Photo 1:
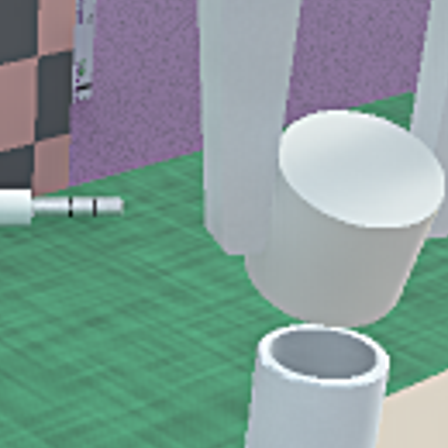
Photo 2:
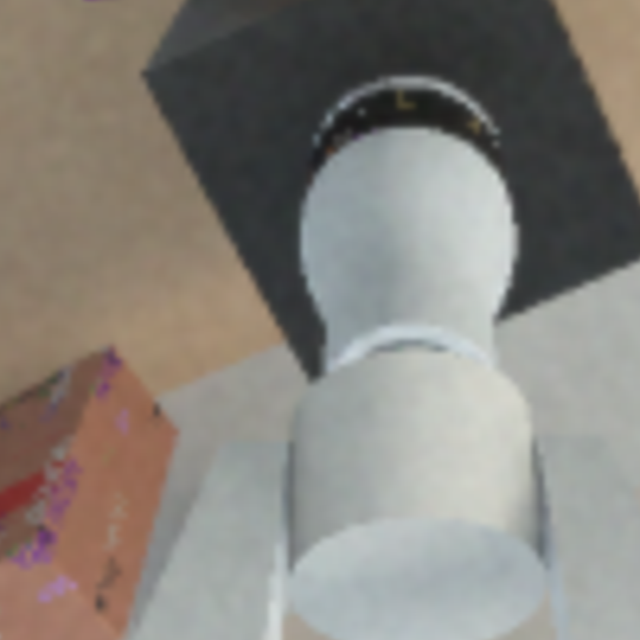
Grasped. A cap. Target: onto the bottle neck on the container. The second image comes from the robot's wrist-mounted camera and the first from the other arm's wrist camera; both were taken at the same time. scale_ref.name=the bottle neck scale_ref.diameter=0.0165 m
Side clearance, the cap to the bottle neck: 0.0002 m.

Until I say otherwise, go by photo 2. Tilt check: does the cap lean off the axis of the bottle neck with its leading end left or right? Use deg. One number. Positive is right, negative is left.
-1
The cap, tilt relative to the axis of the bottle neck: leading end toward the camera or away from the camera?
Toward
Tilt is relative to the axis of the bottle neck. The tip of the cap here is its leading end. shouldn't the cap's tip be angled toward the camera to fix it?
no
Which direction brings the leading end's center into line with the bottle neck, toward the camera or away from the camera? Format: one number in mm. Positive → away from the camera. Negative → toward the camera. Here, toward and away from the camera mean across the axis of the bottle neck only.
3
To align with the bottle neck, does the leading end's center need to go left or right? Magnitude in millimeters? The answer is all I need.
0 mm
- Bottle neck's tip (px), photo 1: x=323, y=353
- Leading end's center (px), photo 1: x=322, y=270
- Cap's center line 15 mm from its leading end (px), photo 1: x=357, y=179
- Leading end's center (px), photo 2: x=411, y=424
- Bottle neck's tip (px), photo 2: x=410, y=404
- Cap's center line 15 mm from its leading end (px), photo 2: x=417, y=570
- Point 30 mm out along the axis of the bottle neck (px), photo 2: x=413, y=599
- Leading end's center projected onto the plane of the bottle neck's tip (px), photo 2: x=410, y=371
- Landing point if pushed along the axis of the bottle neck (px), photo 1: x=312, y=340
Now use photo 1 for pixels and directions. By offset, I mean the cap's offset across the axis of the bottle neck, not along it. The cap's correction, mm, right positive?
2 mm
